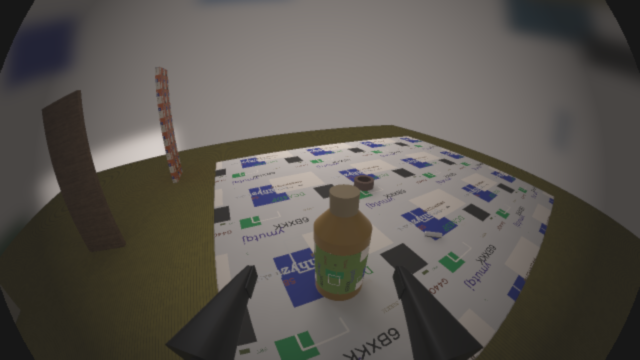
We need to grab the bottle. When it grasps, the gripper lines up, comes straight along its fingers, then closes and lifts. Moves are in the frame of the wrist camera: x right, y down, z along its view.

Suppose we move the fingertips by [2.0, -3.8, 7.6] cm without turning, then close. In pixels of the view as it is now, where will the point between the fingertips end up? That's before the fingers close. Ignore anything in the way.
[345, 199]

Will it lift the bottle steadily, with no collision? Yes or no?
Yes

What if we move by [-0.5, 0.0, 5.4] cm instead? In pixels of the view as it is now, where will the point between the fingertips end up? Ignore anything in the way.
[317, 246]
